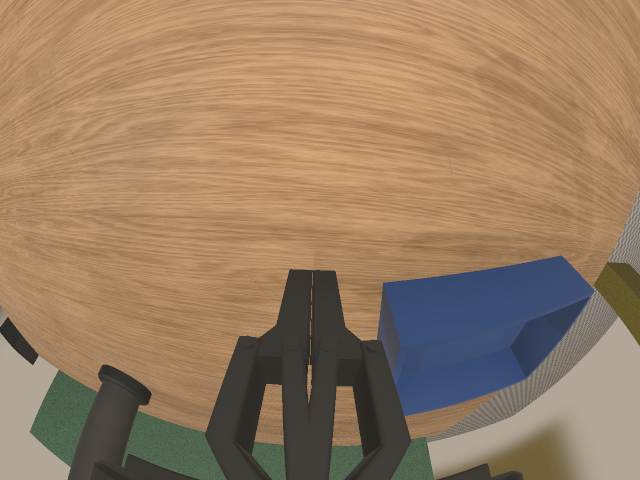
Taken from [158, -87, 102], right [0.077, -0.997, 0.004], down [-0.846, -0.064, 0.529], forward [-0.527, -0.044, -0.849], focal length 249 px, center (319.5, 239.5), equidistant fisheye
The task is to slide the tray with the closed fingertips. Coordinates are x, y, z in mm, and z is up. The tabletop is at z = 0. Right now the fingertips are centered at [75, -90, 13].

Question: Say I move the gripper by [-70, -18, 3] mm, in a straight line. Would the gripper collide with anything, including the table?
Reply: No.

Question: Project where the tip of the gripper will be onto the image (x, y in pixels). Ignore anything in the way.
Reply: [333, 365]

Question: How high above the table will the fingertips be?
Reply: 16 mm

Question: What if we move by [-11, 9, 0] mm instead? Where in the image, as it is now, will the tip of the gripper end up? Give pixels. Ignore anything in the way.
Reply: [293, 302]

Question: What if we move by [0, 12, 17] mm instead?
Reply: [283, 312]
